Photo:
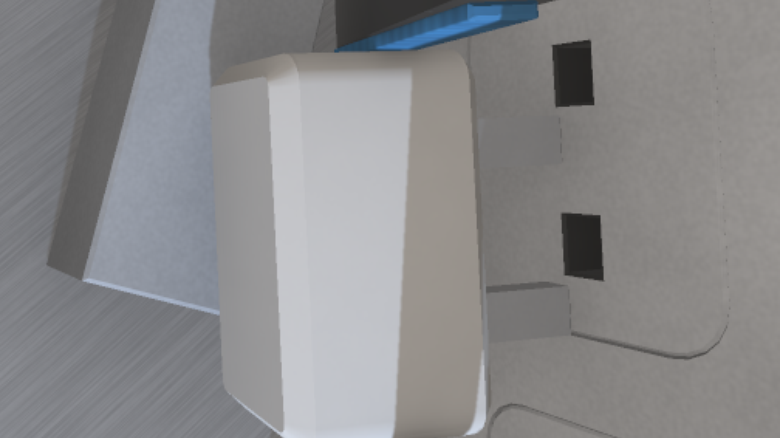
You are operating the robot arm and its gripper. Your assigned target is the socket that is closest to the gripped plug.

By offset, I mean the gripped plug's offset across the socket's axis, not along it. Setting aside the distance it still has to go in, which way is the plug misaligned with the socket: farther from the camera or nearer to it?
Farther

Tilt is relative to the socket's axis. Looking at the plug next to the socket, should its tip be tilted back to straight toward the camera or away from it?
Its tip should be tilted back away from the camera.

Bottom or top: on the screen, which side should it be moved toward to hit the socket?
top
